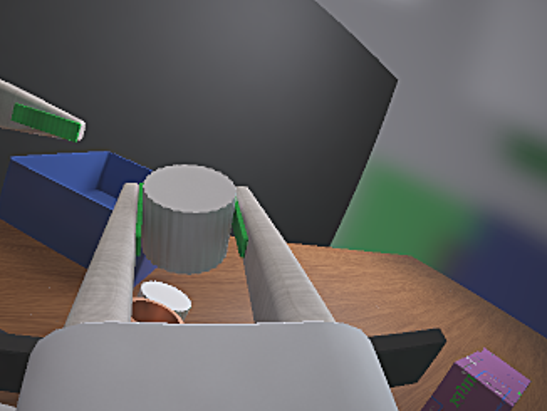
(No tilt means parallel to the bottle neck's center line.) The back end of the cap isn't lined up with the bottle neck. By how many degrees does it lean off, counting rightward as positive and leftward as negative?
-14°
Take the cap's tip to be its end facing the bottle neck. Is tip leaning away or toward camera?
away
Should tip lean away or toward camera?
toward
